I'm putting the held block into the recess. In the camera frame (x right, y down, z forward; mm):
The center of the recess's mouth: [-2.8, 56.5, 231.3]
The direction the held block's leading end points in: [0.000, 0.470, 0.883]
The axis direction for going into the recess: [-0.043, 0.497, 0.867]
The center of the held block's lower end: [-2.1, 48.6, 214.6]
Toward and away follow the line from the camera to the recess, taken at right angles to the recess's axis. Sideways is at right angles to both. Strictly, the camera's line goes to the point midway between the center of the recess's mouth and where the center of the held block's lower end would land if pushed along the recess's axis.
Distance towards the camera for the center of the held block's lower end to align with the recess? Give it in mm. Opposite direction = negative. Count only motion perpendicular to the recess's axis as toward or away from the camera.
-1.5

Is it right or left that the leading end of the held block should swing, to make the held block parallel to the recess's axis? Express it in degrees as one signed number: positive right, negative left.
-2.2

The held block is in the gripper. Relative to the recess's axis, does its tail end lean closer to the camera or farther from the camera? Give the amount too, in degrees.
2.1° closer
